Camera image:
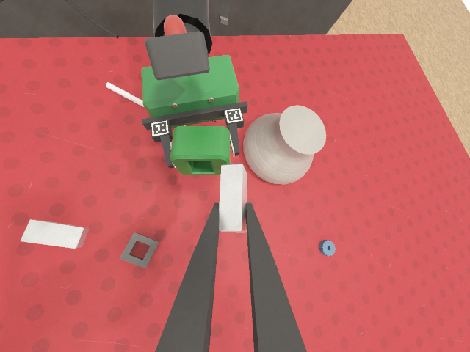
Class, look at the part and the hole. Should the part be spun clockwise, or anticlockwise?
clockwise

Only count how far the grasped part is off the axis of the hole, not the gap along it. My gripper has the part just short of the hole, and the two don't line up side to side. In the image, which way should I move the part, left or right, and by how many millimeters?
Left, 30.2 mm

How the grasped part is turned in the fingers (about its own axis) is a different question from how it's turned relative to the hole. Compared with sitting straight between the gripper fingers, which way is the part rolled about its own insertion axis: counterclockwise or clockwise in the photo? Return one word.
counterclockwise

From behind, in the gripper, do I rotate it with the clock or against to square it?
with
